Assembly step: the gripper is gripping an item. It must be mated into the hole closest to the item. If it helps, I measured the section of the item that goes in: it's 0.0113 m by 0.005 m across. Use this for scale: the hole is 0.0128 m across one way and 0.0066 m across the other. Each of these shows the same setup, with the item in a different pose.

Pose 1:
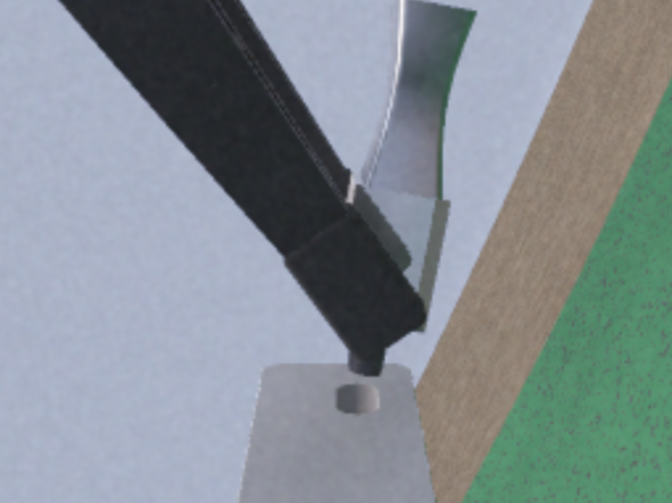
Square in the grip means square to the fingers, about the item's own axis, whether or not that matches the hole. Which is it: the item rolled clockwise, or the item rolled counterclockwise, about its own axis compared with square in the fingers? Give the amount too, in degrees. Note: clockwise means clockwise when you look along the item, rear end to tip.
0°
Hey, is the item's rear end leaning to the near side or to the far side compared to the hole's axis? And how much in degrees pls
5° to the far side
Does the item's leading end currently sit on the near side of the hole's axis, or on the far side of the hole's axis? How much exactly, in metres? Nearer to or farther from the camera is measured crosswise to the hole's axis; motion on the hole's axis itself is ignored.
0.0015 m to the near side
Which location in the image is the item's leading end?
x=363, y=366
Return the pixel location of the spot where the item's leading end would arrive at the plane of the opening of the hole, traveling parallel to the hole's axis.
x=363, y=402

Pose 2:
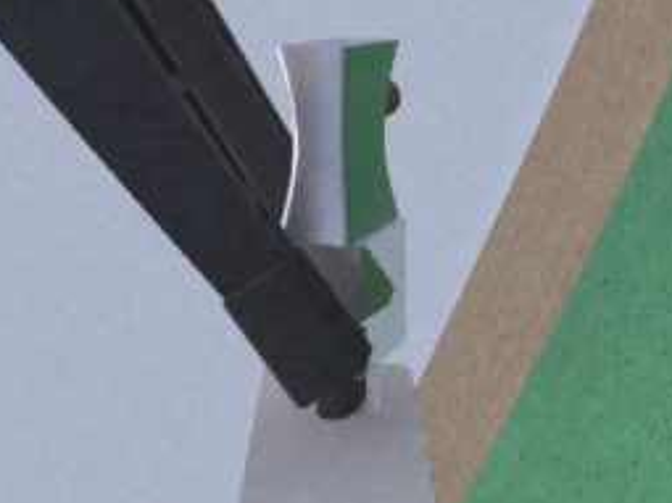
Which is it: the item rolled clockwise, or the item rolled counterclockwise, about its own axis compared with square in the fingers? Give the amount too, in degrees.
14° clockwise
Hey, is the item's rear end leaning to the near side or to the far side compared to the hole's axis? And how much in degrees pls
0°
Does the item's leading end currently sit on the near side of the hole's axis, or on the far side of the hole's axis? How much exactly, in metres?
0.0041 m to the near side
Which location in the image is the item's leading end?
x=341, y=407
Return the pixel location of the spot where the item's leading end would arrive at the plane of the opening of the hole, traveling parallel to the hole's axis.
x=341, y=408

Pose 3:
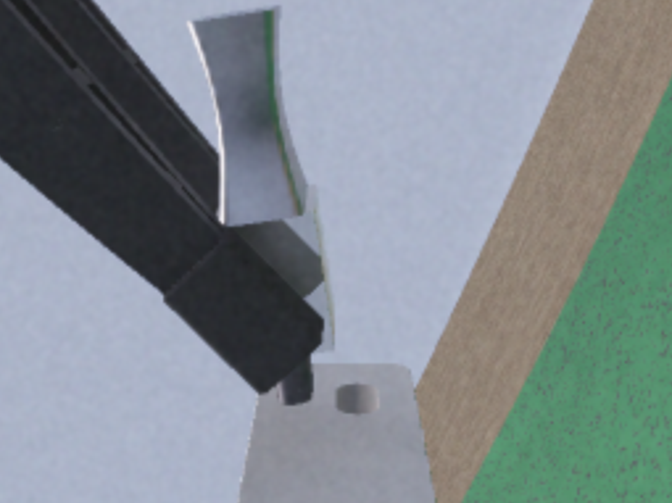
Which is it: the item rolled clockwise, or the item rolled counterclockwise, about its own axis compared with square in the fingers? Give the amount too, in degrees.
0°
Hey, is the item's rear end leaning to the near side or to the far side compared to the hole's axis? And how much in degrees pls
1° to the near side
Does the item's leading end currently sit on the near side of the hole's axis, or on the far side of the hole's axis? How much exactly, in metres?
0.0096 m to the near side
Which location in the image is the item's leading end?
x=296, y=390
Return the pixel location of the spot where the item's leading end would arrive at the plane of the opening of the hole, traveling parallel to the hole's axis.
x=296, y=422

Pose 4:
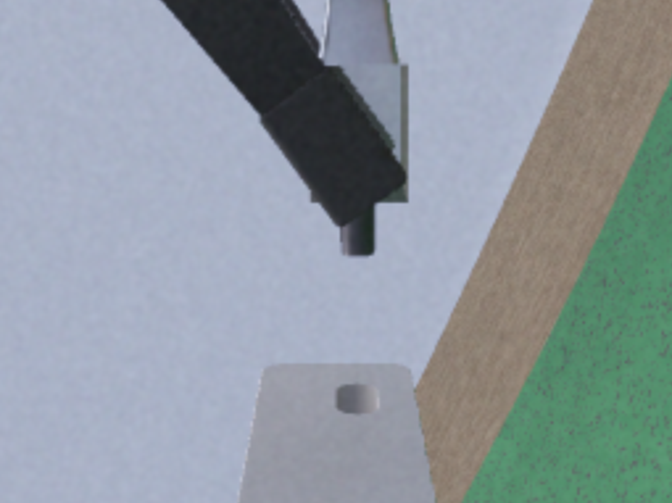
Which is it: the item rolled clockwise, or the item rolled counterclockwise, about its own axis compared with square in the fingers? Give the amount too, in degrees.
0°
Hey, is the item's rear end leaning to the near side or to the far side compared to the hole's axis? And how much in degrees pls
0°
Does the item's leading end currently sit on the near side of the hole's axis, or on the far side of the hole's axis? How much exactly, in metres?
0.0000 m
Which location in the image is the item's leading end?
x=357, y=248
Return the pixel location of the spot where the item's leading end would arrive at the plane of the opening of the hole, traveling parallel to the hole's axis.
x=357, y=398

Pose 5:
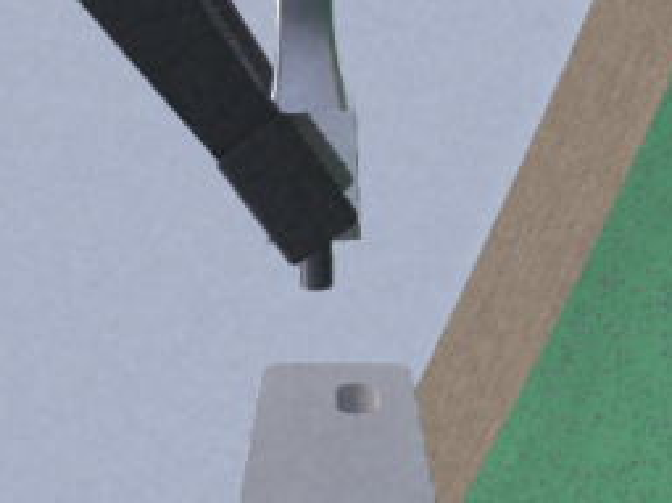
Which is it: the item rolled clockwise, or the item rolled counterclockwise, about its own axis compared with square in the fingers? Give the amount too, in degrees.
0°
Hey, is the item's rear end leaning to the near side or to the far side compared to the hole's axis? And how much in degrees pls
1° to the near side
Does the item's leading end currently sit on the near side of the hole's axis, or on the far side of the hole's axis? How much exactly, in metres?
0.0071 m to the far side
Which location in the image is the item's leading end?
x=317, y=280
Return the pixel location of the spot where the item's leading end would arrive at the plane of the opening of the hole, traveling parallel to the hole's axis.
x=318, y=382

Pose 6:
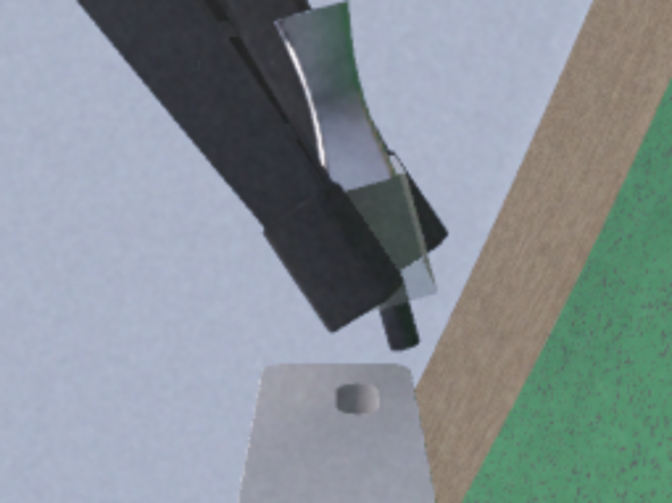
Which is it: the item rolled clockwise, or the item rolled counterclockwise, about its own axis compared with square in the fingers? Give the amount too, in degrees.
19° counterclockwise
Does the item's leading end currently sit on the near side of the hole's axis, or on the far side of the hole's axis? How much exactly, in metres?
0.0099 m to the far side
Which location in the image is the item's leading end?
x=403, y=339
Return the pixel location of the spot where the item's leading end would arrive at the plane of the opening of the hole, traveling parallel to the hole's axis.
x=402, y=376

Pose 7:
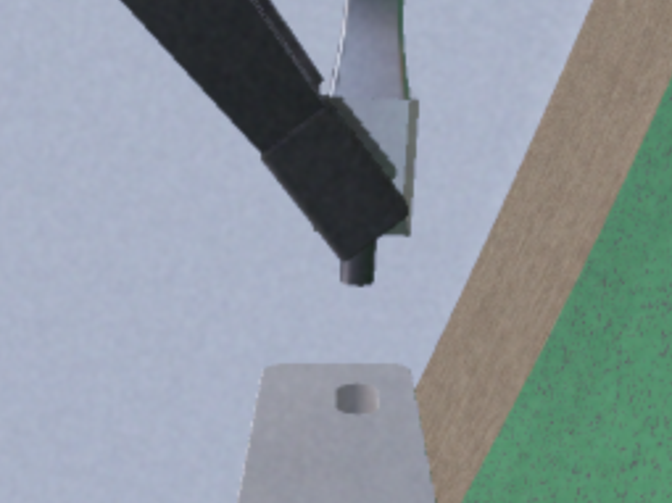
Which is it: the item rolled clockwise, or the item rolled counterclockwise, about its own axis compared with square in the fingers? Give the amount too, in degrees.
0°
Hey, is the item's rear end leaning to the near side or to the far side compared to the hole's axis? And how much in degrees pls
0°
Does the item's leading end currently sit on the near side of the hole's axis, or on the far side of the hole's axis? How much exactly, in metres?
0.0001 m to the far side
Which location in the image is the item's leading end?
x=356, y=276
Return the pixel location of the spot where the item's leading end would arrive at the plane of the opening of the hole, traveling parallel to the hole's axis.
x=356, y=398

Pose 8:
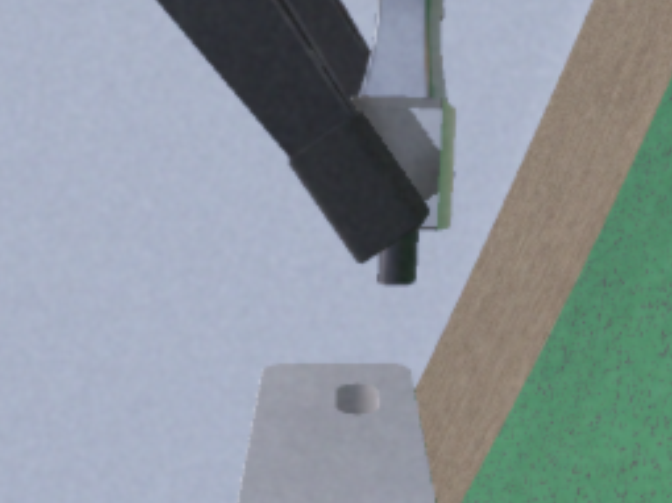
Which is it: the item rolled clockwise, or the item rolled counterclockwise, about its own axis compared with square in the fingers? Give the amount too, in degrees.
0°
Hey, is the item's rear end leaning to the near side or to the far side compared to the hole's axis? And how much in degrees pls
11° to the far side
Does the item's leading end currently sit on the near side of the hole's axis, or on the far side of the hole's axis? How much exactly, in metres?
0.0056 m to the far side
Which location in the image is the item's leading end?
x=396, y=283
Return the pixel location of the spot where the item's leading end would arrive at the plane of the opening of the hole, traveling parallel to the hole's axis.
x=395, y=385
